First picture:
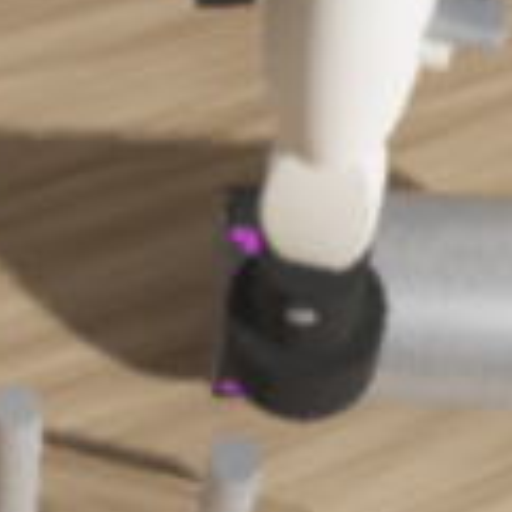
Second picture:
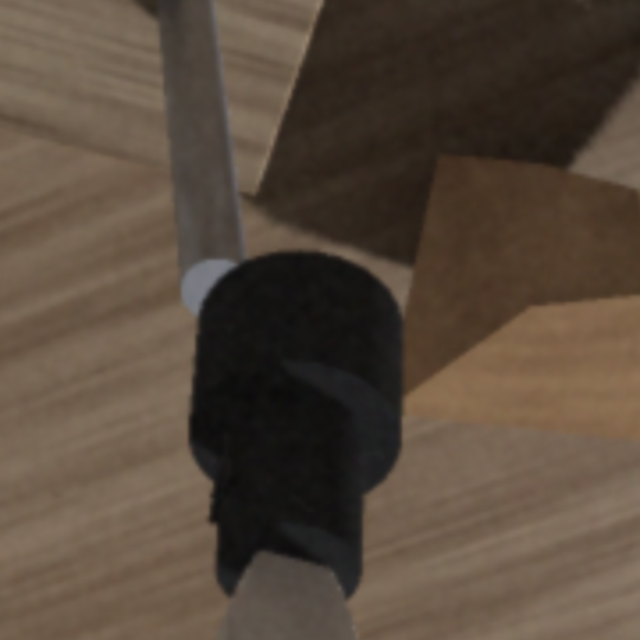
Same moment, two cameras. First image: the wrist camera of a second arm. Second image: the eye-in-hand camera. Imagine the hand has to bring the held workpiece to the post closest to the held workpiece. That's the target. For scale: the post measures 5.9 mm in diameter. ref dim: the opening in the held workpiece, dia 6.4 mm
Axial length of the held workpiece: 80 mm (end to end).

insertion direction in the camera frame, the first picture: [-0.01, 0.57, 0.82]
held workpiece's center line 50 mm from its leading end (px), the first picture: (333, 106)
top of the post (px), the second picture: (215, 289)
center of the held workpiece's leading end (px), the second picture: (300, 327)
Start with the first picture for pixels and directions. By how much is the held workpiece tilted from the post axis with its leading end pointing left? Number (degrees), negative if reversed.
-3
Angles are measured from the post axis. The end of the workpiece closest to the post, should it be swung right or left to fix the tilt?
It should be swung left.
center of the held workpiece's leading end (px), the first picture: (300, 352)
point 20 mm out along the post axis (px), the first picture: (258, 358)
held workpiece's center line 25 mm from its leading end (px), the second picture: (287, 576)
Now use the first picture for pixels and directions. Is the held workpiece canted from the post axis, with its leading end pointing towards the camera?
no
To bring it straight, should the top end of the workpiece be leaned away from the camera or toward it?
Lean it 12 degrees away from the camera.
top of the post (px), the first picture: (235, 459)
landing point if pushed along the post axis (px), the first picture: (282, 420)
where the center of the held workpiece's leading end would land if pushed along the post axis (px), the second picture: (286, 234)
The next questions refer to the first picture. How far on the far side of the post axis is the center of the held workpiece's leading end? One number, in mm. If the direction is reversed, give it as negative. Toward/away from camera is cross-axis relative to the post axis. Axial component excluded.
7
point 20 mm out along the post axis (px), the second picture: (230, 432)
